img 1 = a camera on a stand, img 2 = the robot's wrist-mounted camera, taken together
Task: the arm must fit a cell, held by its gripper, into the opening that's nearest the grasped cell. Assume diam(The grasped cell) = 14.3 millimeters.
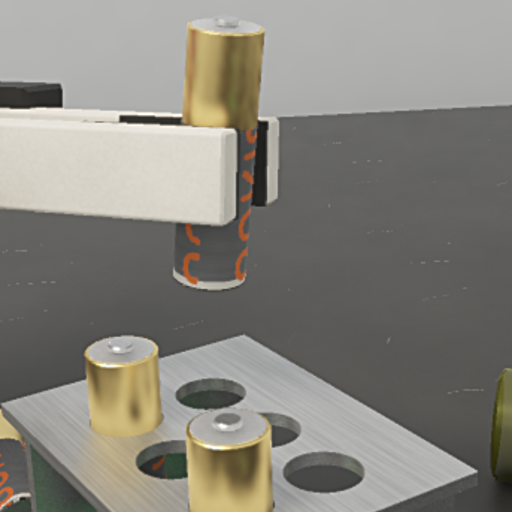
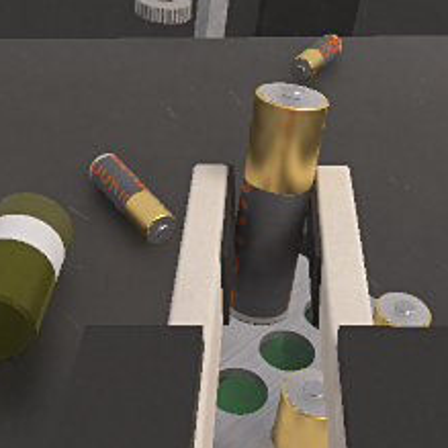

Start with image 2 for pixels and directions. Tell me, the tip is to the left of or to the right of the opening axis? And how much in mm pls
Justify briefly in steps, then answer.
Tip at [255, 307], opening at [237, 390]
Gap along the axis ≈ 25.6 mm
Pushed straight in, it lands at [240, 387]
Its miss has a component of 2.4 px right
Scale that way ≈ 4.19 px/mm
Offset = 2.4 / 4.19 = 0.6 mm
Answer: 0.6 mm right
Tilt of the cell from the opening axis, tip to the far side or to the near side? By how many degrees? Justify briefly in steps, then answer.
If it were straight, the cell would be seen about 49° from end-on
It's seen about 56° from end-on
Its top leans 56 - 49 = 7° to the far side, so its tip points to the near side
Answer: 7° to the near side
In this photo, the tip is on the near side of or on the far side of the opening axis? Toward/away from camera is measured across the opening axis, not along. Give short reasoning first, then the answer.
Image 2: tip at [255, 307], opening at [237, 390]
Image 1: tip at [208, 278], opening at [210, 393]
Let g be the gap along the axis, d the offset away from image 2's camera, and s the offset to the right in image 2
s ≈ 0.6 mm
In image 2 it looks 18.3 mm out along the axis: 0.68 g + 0.73 d = 18.3
In image 1 it looks 22.6 mm out along the axis: 0.9 g - 0.2 d - 0.39 s = 22.6
Solving: g = 25.6 mm, d = 1.2 mm
Answer: Far side
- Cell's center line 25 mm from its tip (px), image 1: [217, 156]
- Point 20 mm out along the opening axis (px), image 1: [206, 302]
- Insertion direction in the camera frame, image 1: [0.05, 0.94, 0.33]
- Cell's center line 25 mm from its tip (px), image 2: [272, 208]
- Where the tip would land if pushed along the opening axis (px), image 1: [214, 395]
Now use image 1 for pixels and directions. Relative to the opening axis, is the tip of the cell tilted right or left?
Left
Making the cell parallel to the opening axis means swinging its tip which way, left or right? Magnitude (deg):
6° right
